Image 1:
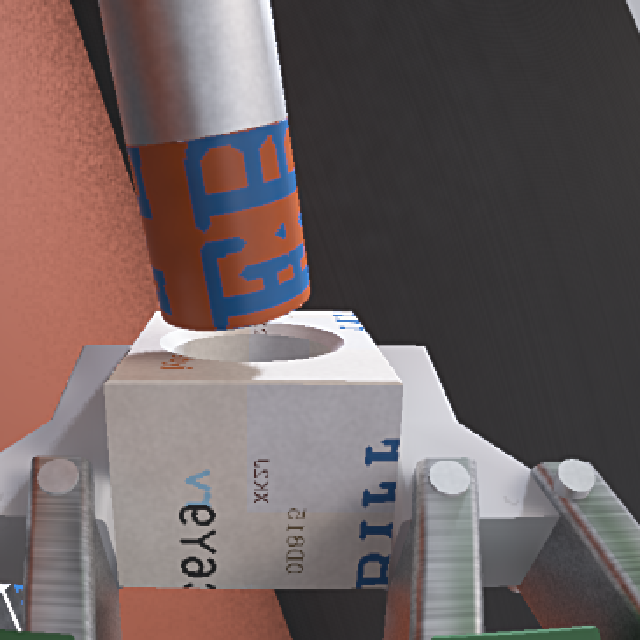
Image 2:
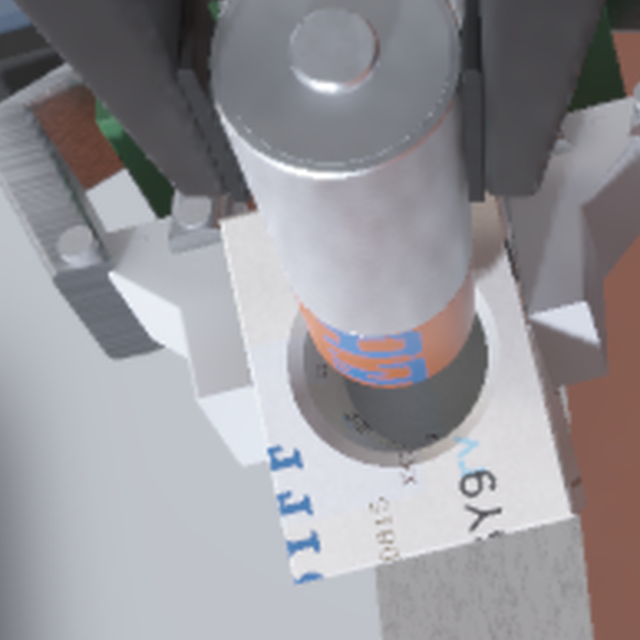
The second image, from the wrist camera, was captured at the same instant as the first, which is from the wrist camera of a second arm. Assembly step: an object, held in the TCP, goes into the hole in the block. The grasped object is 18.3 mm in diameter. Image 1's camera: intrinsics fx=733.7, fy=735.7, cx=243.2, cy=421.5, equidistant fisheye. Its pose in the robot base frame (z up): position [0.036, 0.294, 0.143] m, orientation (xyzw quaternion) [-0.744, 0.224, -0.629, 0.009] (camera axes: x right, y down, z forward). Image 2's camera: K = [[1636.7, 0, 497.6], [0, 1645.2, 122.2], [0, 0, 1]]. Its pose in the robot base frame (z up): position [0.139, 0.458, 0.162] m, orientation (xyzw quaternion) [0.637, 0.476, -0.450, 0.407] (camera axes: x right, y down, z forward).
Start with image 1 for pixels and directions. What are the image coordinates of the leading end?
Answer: (235, 303)
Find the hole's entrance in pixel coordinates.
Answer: (251, 339)
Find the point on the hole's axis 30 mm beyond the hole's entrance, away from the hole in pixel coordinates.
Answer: (252, 105)
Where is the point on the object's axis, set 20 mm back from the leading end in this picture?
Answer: (208, 140)
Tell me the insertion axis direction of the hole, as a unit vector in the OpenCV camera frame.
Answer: [0.00, 0.95, 0.32]
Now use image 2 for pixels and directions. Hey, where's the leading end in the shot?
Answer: (390, 304)
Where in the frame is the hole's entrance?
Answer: (392, 356)
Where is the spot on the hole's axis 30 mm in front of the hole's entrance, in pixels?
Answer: (338, 346)
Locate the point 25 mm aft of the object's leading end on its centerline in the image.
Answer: (374, 231)
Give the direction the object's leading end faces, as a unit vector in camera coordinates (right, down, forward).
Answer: [0.00, 0.37, 0.93]
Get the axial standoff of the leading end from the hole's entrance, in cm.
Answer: 0.56 cm
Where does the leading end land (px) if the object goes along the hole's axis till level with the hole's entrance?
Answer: (399, 307)
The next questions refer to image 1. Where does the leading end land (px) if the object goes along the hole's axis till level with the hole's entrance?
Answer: (236, 348)
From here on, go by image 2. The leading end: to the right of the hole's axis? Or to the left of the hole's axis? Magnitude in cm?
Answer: right, 0.07 cm
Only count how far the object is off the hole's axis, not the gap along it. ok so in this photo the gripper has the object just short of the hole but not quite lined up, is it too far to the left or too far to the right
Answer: too far to the right
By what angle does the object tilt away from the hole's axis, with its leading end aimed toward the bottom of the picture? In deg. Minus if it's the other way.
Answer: 12
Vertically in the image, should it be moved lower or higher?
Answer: Lower
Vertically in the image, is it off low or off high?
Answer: High
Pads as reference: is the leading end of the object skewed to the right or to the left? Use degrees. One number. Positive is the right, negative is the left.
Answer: 0
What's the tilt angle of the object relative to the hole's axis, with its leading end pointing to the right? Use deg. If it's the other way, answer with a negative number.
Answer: -6
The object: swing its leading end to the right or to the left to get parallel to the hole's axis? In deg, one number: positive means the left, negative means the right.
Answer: -6
